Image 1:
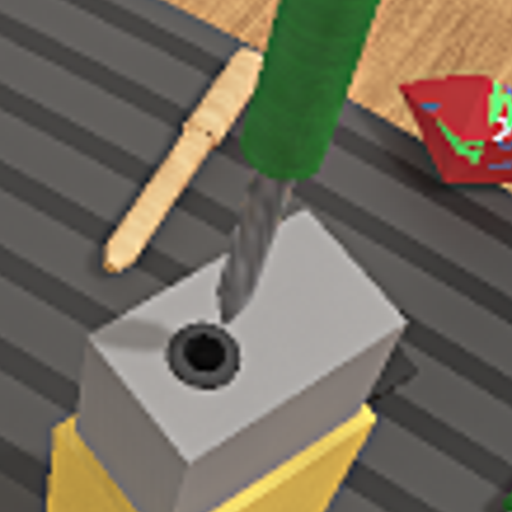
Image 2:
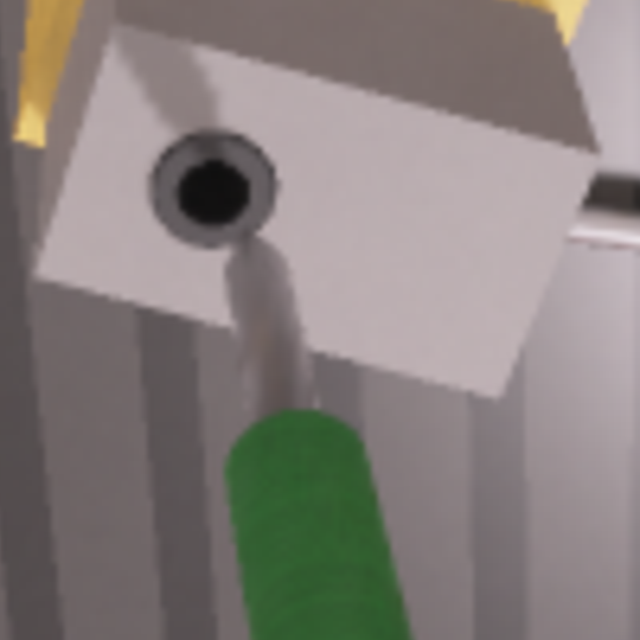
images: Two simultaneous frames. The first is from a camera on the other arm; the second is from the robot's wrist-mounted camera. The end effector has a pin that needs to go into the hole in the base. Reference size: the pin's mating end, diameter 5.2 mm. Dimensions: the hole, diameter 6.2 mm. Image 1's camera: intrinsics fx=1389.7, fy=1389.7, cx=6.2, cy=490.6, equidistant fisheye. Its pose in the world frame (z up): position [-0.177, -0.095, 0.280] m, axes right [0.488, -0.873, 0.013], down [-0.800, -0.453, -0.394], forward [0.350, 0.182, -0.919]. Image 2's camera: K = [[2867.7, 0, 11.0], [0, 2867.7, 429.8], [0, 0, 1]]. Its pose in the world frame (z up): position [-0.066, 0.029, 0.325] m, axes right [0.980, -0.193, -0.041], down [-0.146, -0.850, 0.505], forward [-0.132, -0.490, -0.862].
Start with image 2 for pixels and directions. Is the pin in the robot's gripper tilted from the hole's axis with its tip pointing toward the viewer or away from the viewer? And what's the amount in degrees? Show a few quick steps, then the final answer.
Tip at (248, 230)
50 mm back along its center line: (314, 560)
If it were straight, that would be at (270, 563)
The difference has a component of 0.1 px toward the viewer
At about 12.55 px/mm, that's 0.1 / 12.55 = 0.0 mm
Its back end leans asin(0.0 / 50) = 0° that way
=> 0 deg

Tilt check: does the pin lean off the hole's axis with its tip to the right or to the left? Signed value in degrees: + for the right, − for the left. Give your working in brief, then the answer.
Tip at (248, 230)
50 mm back along its center line: (314, 560)
If it were straight, that would be at (270, 563)
The difference has a component of 44.2 px to the right
At about 15.03 px/mm, that's 44.2 / 15.03 = 2.9 mm
Its back end leans asin(2.9 / 50) = 3° that way, so its tip points to the left
=> -3
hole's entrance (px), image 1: (204, 353)
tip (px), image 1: (224, 323)
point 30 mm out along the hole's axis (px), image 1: (237, 237)
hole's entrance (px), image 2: (213, 194)
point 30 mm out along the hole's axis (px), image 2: (221, 368)
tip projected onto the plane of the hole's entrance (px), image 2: (246, 200)
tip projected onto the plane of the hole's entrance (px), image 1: (219, 343)
